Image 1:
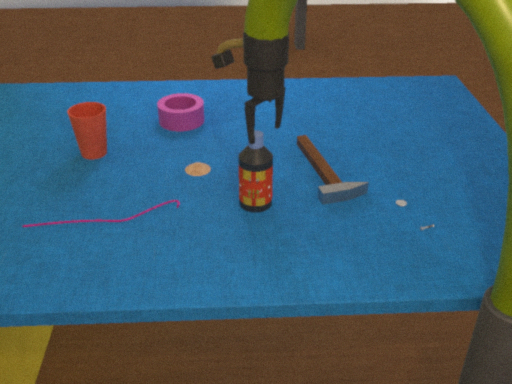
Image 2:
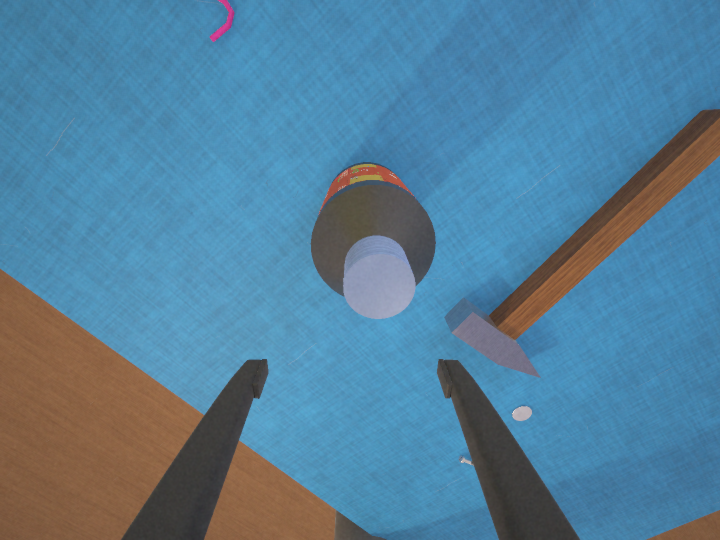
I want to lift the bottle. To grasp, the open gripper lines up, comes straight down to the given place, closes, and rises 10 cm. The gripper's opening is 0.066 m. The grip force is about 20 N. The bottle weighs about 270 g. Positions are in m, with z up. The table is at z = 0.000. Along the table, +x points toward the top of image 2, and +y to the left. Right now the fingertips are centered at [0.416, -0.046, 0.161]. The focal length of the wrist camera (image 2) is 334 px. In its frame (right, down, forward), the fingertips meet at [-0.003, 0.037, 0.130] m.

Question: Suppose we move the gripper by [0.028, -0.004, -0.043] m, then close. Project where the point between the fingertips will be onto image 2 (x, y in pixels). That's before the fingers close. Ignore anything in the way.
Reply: [361, 258]

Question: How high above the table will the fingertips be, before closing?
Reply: 0.118 m

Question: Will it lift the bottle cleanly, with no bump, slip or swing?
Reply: Yes

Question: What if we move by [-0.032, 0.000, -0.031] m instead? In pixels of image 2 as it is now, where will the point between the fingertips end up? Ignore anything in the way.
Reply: [353, 374]

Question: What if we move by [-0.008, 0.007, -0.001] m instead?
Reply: [336, 379]

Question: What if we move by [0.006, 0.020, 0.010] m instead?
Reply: [295, 371]

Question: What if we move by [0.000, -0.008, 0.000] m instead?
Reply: [373, 365]

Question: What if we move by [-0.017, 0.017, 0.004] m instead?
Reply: [310, 406]

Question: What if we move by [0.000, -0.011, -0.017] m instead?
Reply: [377, 339]

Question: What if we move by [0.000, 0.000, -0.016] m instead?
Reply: [353, 341]

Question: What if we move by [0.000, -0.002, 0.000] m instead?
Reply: [357, 365]
